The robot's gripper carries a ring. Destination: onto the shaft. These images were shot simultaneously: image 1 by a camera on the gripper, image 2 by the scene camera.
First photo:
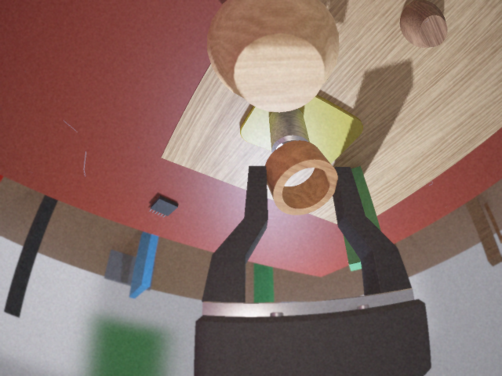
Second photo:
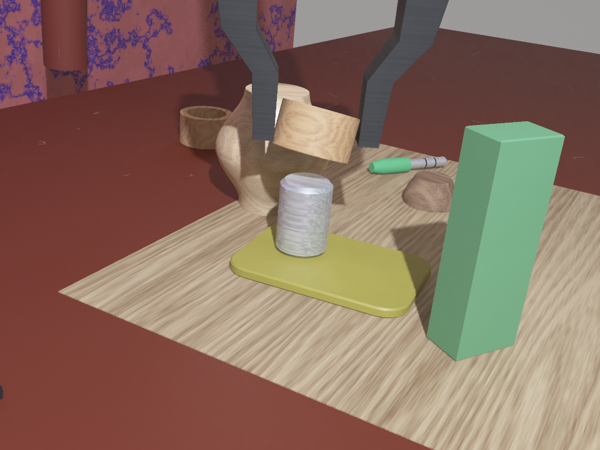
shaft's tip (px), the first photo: (291, 152)
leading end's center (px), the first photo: (293, 168)
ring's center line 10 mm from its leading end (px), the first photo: (300, 178)
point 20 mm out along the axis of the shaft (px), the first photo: (295, 178)
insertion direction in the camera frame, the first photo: [0.00, -0.79, 0.61]
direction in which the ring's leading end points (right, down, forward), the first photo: [-0.20, -0.60, 0.77]
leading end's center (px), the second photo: (309, 153)
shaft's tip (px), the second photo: (307, 180)
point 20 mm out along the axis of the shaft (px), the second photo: (311, 137)
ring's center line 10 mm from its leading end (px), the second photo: (315, 131)
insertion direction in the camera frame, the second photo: [-0.08, 0.91, 0.40]
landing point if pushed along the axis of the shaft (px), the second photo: (306, 179)
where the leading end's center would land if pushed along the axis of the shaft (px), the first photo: (291, 152)
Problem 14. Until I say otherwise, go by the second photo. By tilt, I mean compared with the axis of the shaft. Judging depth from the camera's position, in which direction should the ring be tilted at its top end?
Toward the camera's position
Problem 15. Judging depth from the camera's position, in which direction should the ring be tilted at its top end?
Toward the camera's position
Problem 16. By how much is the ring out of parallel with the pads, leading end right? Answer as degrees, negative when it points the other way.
-11
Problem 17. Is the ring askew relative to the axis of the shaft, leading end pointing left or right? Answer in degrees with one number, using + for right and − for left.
-10
